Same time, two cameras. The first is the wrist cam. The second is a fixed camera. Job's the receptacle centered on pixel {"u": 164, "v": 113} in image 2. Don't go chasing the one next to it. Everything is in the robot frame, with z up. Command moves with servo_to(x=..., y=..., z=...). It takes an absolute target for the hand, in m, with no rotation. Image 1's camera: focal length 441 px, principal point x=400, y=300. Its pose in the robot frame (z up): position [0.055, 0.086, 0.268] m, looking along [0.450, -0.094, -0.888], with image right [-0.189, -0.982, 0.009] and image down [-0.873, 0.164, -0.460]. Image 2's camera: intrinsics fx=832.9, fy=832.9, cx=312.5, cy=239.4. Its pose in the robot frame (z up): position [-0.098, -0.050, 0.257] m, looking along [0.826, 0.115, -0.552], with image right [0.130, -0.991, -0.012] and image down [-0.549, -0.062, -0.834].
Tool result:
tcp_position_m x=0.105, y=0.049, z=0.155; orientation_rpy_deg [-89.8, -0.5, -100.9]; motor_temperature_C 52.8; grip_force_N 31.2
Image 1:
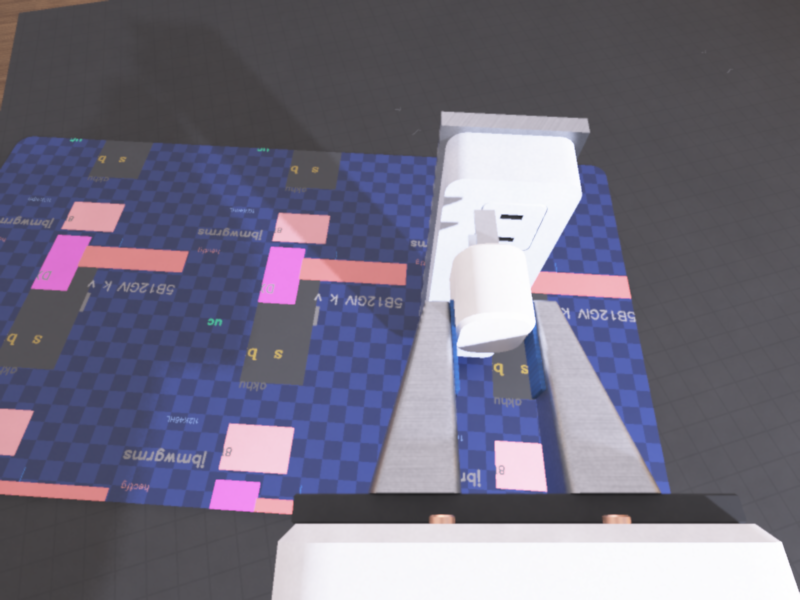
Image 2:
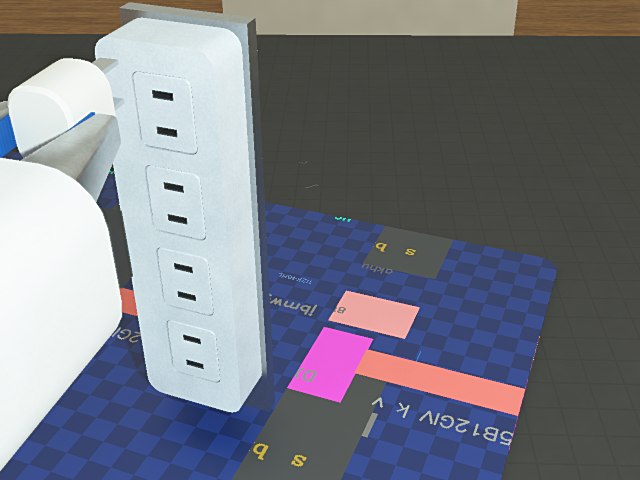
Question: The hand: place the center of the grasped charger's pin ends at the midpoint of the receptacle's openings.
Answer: servo_to(x=0.110, y=0.036, z=0.142)

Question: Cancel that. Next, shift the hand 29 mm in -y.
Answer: servo_to(x=0.105, y=0.020, z=0.155)
